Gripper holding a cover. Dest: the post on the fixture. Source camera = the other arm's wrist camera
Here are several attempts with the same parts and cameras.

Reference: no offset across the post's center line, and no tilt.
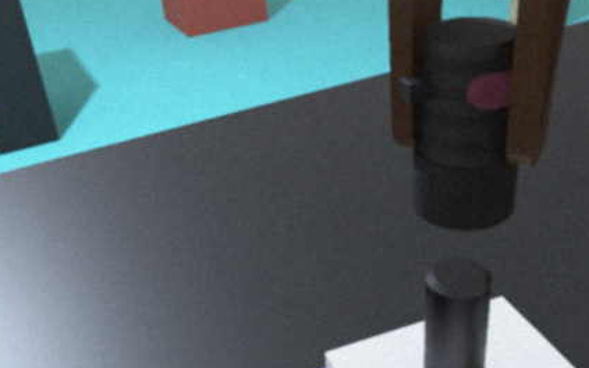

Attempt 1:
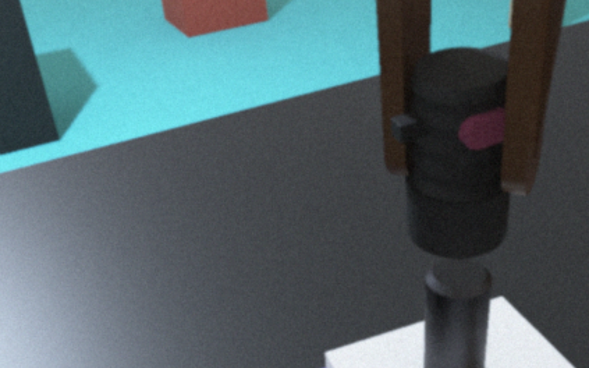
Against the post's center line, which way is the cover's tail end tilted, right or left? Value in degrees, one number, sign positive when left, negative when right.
1
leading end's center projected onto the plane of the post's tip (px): (453, 276)

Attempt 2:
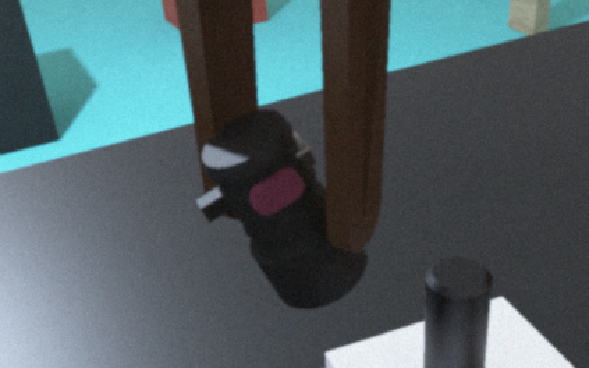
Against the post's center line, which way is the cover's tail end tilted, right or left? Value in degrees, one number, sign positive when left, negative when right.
19
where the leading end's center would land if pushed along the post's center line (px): (323, 295)

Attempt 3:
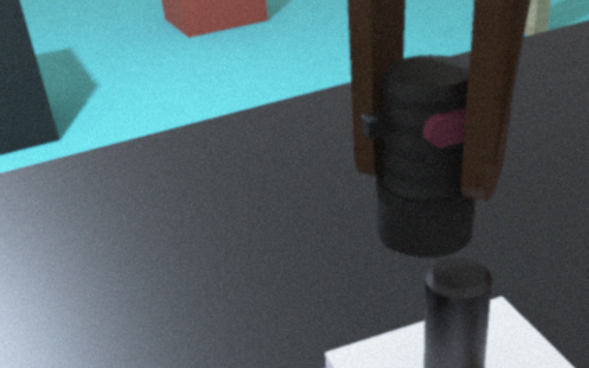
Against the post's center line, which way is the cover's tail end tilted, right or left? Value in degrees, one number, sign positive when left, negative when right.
0
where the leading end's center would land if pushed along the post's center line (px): (423, 267)

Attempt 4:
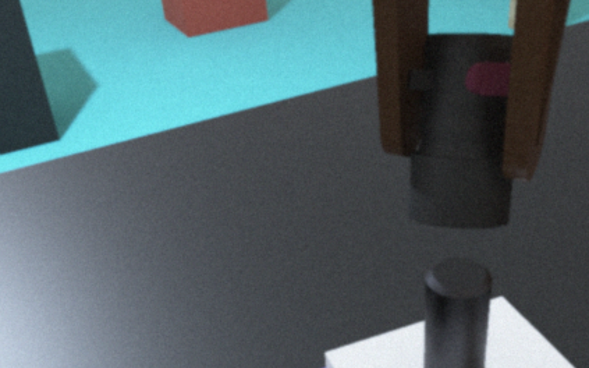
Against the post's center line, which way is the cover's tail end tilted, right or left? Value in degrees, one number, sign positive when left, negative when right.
-1
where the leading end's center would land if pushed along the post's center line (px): (454, 279)

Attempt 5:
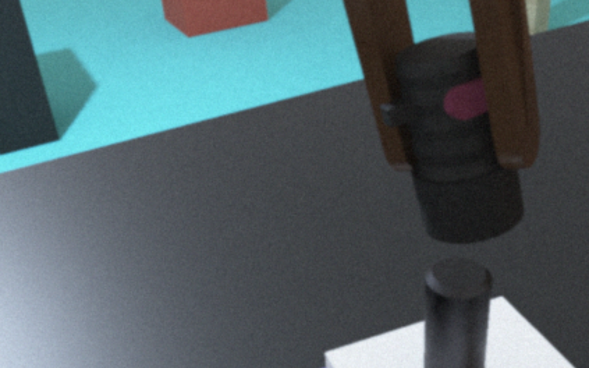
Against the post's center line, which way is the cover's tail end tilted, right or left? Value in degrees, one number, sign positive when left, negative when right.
13
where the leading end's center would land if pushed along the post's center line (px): (469, 277)

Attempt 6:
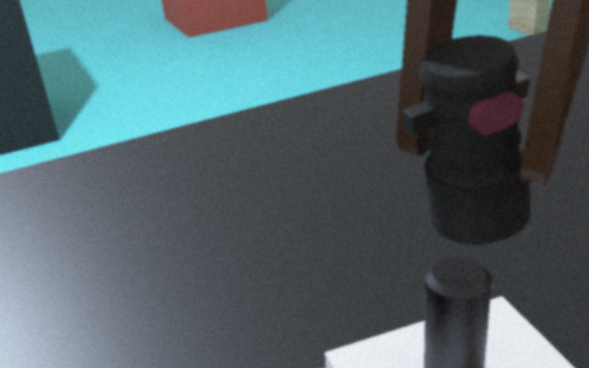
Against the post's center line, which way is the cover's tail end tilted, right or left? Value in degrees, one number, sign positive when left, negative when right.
7
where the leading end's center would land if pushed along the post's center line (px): (476, 267)

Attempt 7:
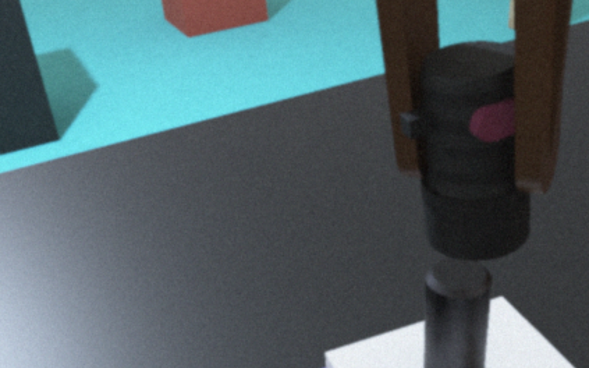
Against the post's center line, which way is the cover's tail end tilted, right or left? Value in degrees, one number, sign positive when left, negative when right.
5
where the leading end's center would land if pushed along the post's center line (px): (472, 290)
